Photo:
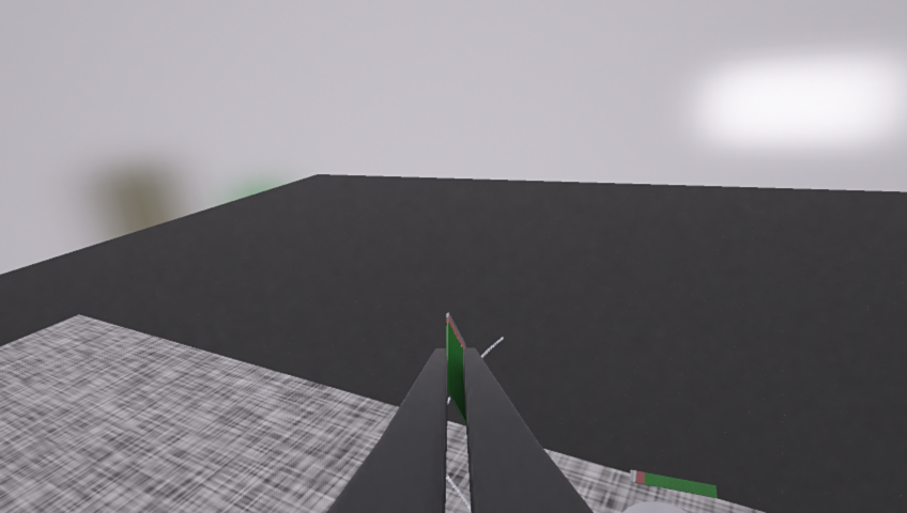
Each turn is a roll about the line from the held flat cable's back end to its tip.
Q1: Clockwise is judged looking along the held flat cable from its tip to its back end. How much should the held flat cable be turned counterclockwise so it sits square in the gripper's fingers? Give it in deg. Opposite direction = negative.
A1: 26
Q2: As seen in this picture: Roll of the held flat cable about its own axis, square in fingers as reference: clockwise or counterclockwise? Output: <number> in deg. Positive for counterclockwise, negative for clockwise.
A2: 26
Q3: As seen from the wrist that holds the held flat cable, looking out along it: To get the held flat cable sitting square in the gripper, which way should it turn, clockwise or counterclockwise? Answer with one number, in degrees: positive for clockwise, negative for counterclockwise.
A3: 26
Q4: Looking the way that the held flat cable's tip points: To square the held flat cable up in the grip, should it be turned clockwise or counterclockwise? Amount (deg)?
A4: 26 deg clockwise
